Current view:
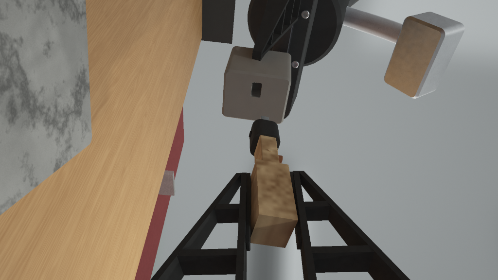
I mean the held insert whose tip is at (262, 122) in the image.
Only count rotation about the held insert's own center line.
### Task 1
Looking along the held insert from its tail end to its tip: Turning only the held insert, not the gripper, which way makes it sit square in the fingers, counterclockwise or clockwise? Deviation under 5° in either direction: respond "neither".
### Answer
Counterclockwise
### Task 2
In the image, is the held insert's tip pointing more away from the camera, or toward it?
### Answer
Away
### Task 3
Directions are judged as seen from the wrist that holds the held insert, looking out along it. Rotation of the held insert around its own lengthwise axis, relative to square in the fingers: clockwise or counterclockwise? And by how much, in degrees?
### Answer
17° clockwise
